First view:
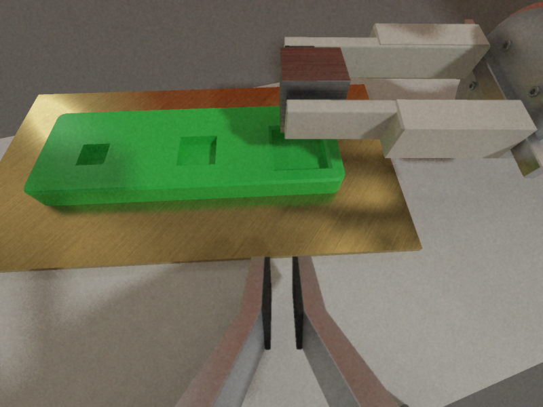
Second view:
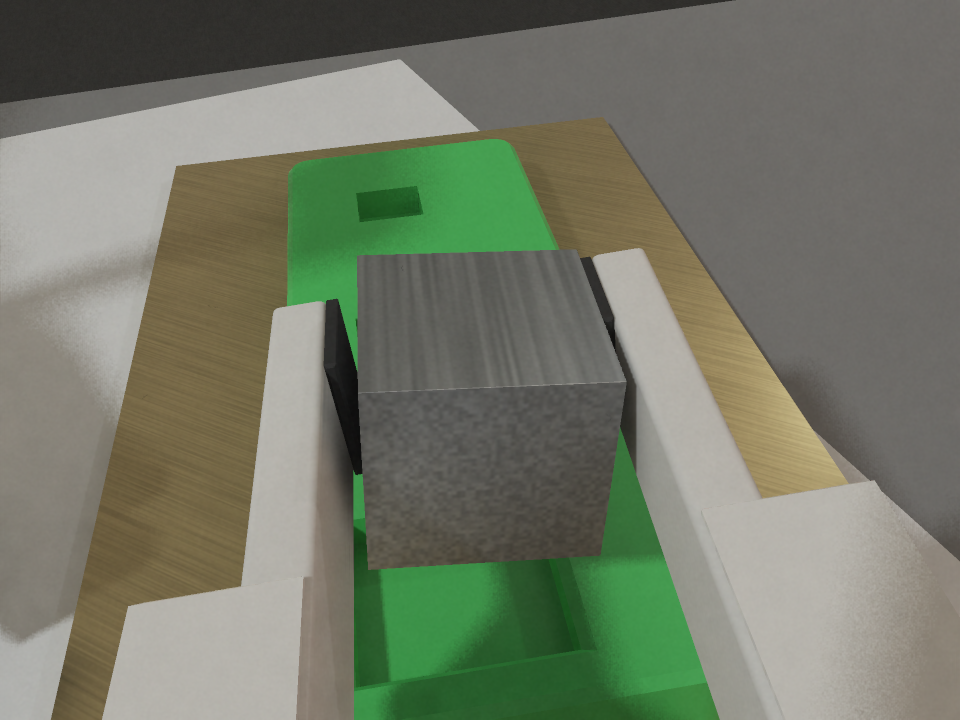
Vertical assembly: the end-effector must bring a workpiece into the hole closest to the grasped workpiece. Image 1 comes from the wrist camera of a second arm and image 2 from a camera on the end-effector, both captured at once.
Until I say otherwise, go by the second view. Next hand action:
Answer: Tilt the workpiece's rear end 4.8 deg left, pivoting on its lower end. Turn it 2.9 deg counterclockwise, as seen from its rear end. Shift the workpiece 4.5 mm left and 2.5 mm farther from the camera. Then slide it straight in.
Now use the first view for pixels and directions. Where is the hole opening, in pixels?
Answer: (298, 146)
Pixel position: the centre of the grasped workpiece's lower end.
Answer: (306, 114)
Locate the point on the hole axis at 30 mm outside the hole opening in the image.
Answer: (304, 110)
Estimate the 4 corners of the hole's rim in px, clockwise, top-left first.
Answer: (271, 127), (321, 126), (329, 166), (274, 168)
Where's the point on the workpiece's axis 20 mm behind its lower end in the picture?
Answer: (310, 83)
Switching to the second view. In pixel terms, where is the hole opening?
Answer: (453, 572)
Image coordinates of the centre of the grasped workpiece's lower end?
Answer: (474, 482)
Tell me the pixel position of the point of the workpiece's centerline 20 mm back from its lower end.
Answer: (477, 377)
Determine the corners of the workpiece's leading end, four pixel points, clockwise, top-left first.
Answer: (365, 419), (560, 410), (600, 555), (368, 570)
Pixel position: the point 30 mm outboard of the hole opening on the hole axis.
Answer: (439, 439)
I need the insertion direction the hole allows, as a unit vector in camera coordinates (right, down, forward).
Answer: [0.05, 0.80, 0.60]
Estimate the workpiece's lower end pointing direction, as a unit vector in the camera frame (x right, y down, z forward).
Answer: [-0.03, 0.81, 0.59]
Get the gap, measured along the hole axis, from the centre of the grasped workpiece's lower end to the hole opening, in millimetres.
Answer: 23.0
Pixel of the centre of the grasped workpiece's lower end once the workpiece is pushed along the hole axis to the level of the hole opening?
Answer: (481, 581)
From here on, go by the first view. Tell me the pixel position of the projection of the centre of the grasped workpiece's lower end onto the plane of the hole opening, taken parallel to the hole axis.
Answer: (302, 141)
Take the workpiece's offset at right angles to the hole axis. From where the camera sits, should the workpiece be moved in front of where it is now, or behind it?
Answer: in front
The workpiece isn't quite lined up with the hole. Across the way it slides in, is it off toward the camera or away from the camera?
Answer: away
